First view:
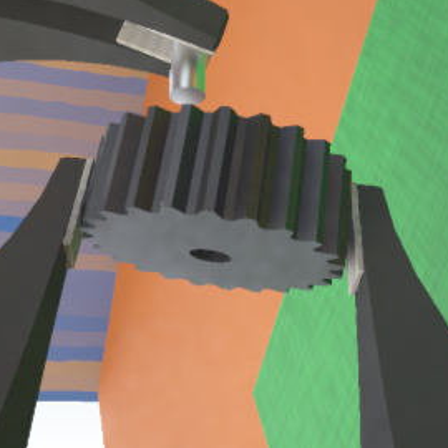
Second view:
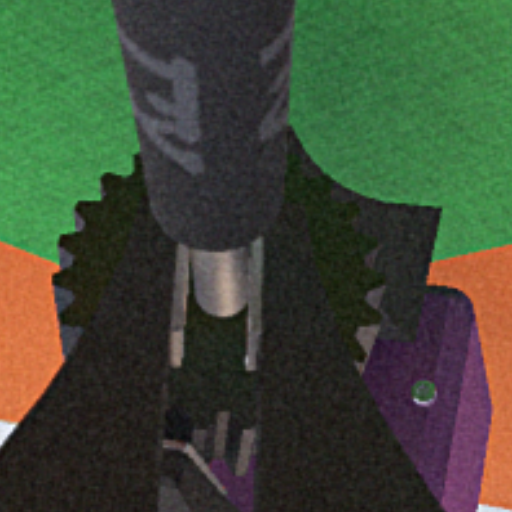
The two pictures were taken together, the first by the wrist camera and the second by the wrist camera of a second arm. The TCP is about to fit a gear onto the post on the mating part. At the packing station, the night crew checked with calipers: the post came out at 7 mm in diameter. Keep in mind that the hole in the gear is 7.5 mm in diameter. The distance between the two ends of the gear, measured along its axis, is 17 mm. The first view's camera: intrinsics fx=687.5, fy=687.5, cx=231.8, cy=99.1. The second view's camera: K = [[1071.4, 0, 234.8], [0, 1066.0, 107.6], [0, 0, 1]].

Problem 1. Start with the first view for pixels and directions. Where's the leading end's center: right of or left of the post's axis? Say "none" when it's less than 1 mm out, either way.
right

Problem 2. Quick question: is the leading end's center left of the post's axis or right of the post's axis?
right

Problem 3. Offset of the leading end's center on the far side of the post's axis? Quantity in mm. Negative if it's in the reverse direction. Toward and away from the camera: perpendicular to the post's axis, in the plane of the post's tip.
2.9

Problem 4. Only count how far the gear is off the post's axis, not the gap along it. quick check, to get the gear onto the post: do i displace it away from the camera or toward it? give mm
toward the camera, 2.9 mm

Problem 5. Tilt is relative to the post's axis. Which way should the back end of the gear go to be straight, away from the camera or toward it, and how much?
Toward the camera, 2.0 degrees.

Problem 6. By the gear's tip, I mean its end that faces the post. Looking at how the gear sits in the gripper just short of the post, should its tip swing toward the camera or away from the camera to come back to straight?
Its tip should swing 2.0° away from the camera.

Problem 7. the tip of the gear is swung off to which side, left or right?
right

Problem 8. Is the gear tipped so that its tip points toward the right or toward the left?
Its tip points toward the right.
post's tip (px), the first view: (187, 96)
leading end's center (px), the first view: (225, 164)
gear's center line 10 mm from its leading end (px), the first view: (216, 215)
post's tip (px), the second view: (222, 289)
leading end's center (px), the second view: (220, 269)
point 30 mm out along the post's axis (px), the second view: (227, 360)
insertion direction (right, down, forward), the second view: [-0.01, -0.50, -0.86]
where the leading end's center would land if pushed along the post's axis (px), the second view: (218, 232)
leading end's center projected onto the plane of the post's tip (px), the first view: (225, 104)

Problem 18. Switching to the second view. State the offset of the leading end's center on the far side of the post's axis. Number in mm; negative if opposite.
7.9

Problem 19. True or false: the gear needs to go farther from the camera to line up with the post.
False
